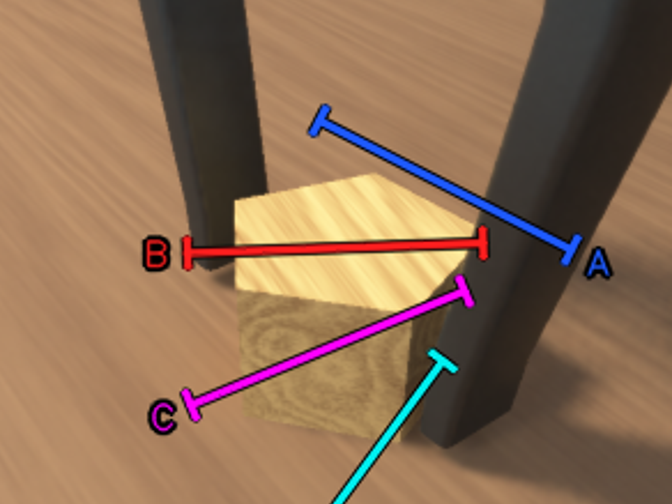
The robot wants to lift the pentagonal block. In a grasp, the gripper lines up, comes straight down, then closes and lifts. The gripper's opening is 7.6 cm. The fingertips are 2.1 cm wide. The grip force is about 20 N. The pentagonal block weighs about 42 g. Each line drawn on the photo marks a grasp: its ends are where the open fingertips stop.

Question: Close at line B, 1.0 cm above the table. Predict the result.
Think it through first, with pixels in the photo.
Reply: Open fingertips: [187, 253] and [483, 243]
Way in: clear.
The fingers overlap it by 2.4 cm from their tips.
They only catch its edge, so the first finger pushes it aside.
Answer: A finger catches its edge, and pushes it aside.
